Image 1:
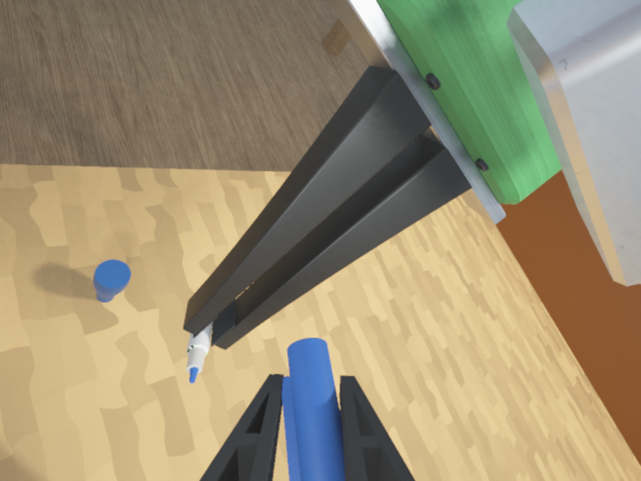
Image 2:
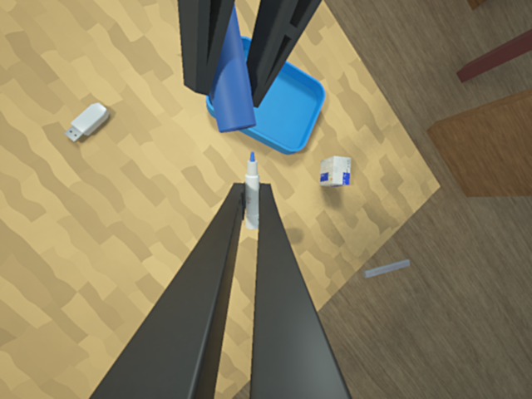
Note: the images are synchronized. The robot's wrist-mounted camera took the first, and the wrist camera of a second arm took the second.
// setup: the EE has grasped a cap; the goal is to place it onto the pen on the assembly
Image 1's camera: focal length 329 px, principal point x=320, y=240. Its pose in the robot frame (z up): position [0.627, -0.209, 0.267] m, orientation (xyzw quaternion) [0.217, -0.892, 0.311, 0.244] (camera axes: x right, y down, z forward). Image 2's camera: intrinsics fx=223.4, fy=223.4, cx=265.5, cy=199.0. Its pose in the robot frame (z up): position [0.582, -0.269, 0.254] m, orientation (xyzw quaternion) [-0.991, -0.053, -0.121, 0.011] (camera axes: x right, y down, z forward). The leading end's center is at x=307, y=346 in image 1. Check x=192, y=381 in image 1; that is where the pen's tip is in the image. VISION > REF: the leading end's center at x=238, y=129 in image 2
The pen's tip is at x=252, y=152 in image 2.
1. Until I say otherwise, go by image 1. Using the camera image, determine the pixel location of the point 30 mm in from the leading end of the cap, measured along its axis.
x=326, y=477
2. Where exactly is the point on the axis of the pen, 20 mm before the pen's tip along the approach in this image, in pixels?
x=181, y=440
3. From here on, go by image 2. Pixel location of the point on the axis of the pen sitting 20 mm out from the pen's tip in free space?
x=252, y=112
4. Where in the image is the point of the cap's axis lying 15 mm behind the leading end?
x=226, y=73
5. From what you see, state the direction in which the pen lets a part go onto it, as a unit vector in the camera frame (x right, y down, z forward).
[-0.02, 0.92, 0.40]
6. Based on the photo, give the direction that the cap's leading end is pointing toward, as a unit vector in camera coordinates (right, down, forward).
[0.18, 0.95, 0.25]
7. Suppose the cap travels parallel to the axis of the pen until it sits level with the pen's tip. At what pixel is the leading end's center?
x=239, y=185
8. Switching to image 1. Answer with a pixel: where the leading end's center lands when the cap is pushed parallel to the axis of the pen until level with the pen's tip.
x=300, y=302
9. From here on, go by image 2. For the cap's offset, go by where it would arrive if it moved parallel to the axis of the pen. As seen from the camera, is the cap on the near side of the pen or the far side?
near
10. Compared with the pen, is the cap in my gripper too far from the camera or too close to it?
It's too close to the camera.
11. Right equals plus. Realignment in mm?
5.3 mm
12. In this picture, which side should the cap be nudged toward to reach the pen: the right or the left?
It should be nudged toward the right.
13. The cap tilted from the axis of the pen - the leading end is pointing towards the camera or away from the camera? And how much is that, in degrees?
towards, 10°
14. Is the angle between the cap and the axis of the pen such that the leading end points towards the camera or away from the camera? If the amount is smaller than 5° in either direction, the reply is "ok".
towards
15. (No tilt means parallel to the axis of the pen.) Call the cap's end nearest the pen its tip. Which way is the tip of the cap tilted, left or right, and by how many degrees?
Right, 11 degrees
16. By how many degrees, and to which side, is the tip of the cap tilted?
11° to the right
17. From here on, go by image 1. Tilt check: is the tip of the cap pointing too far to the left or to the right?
left
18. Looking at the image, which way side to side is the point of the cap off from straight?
Left
